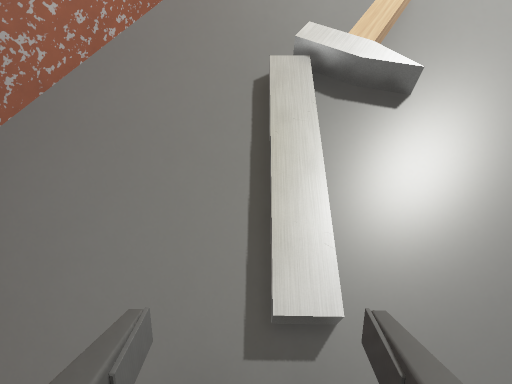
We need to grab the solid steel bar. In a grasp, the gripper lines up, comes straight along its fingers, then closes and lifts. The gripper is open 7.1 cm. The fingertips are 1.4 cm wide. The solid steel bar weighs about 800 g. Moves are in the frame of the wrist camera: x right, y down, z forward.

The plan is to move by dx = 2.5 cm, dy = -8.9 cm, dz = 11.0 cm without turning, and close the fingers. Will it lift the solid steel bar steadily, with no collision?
Yes
